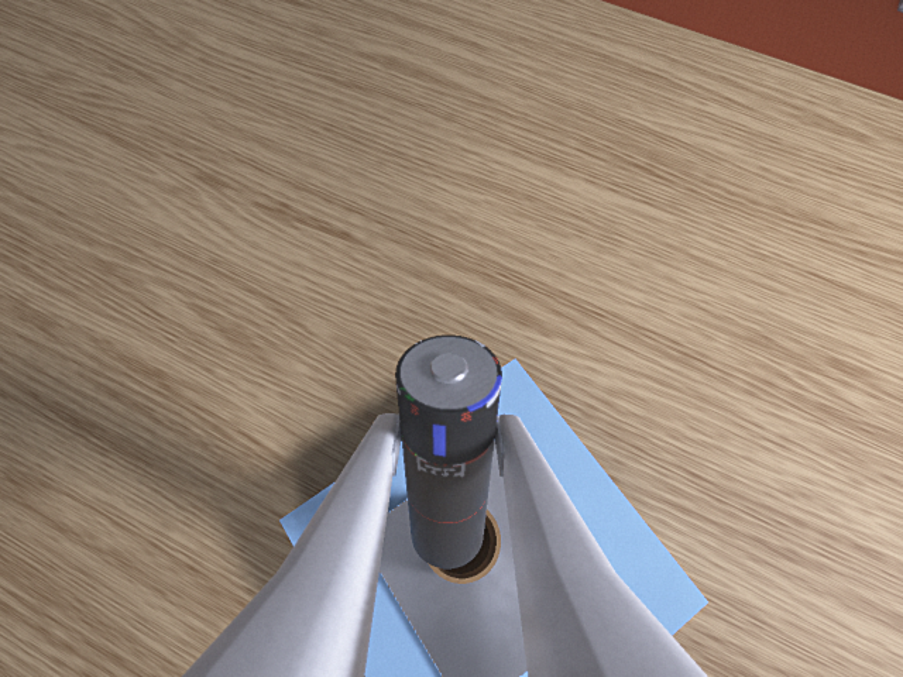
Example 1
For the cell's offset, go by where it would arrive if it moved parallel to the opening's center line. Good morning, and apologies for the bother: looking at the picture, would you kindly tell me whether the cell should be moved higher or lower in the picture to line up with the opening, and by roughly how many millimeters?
Lower, by 2.0 mm

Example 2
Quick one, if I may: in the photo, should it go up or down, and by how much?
Down, 2.0 mm

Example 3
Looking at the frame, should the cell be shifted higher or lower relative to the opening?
Lower

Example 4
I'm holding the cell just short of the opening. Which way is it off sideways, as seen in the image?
Left.

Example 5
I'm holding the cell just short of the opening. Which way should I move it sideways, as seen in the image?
Right.

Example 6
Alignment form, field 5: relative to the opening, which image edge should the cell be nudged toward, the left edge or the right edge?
Right edge

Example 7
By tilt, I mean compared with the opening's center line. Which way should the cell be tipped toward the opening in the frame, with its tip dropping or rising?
rising
